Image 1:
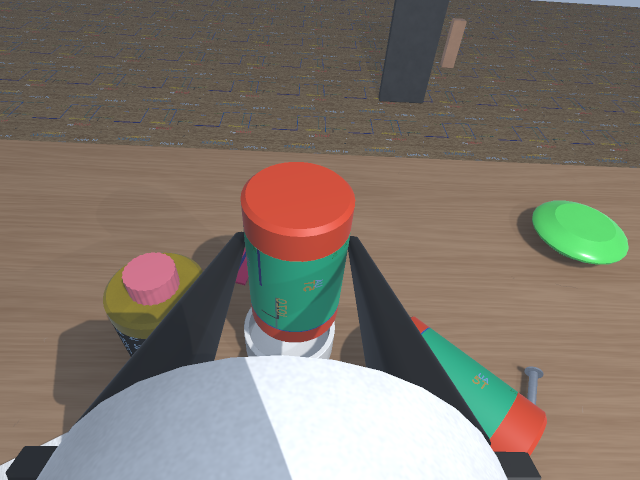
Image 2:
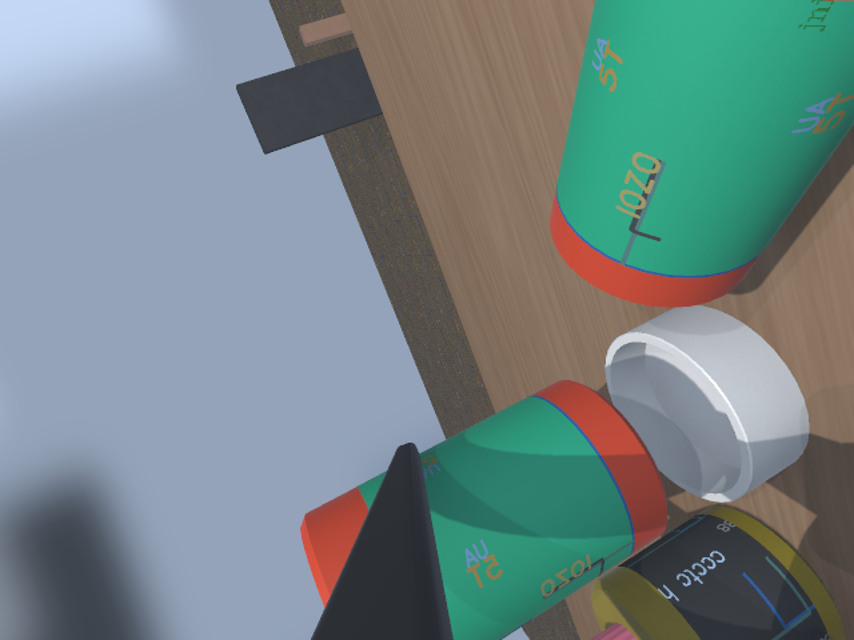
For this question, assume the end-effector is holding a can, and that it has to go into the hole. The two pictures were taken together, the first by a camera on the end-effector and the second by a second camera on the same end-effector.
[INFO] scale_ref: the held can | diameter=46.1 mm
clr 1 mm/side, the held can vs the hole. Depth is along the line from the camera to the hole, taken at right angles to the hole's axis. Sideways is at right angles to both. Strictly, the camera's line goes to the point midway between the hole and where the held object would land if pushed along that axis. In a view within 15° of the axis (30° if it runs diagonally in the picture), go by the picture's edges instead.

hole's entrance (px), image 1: [289, 324]
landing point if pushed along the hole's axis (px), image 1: [294, 331]
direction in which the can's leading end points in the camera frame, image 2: [0.88, -0.40, 0.25]
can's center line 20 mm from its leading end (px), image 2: [545, 489]
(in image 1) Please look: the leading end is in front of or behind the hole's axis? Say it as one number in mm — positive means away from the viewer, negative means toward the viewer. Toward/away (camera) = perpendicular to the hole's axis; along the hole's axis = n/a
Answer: -5
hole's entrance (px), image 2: [667, 416]
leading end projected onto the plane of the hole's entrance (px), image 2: [677, 412]
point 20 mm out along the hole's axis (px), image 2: [613, 448]
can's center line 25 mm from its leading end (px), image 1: [295, 277]
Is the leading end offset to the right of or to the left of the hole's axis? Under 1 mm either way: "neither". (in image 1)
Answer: right
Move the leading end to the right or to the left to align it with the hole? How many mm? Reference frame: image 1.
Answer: 3 mm left
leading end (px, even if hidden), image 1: [295, 306]
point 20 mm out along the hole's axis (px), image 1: [289, 304]
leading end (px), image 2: [606, 453]
